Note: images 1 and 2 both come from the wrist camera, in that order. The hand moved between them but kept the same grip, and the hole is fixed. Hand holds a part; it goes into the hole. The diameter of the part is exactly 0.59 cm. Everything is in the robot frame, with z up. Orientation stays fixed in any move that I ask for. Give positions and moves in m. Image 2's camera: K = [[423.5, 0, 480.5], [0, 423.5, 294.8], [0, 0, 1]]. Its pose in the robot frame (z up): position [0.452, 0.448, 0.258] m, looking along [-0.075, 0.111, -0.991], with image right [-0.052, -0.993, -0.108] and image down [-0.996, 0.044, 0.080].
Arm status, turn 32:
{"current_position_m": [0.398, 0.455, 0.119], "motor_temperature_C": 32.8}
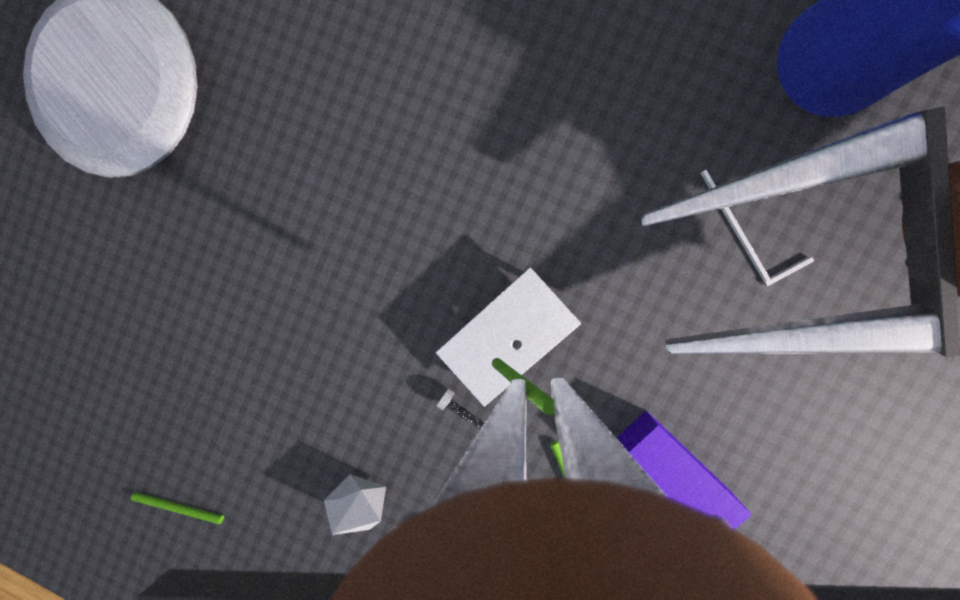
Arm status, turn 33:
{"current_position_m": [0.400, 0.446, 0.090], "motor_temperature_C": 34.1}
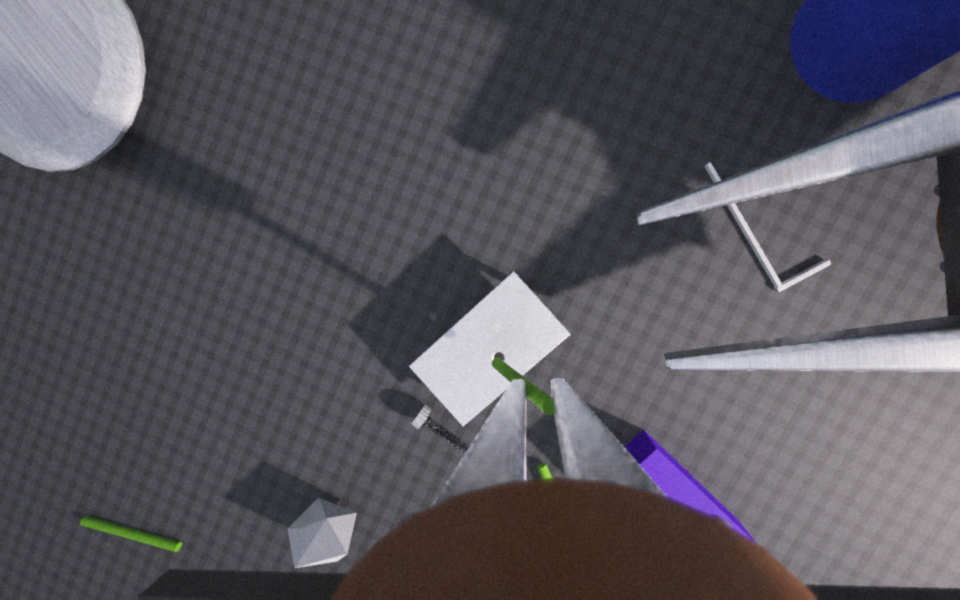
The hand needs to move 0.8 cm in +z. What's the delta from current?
[0.000, 0.000, 0.008]
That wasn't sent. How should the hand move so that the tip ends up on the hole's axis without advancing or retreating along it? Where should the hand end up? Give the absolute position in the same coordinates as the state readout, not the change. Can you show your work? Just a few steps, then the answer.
Now at [0.400, 0.446, 0.090]
Move by [-0.001, 0.000, 0.000]
x: 0.400 - 0.001 = 0.399
y: 0.446 + 0.000 = 0.446
z: 0.090 + 0.000 = 0.090
Final answer: [0.399, 0.446, 0.090]
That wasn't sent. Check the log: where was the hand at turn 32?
[0.398, 0.455, 0.119]
